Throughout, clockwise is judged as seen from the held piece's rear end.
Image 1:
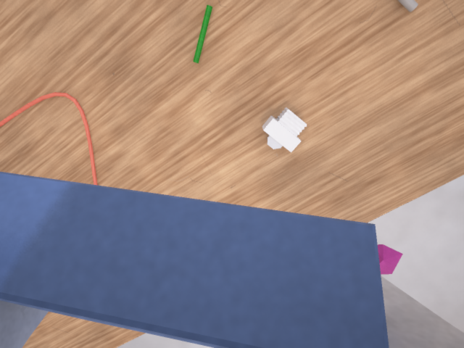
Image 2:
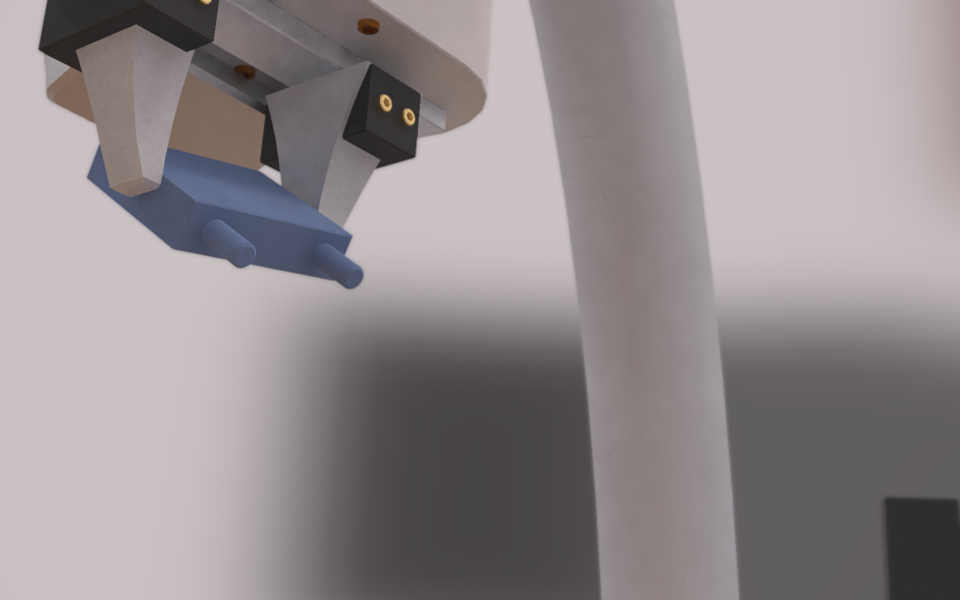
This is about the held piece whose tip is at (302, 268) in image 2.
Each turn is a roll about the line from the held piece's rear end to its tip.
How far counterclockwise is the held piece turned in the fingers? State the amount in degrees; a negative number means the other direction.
-10
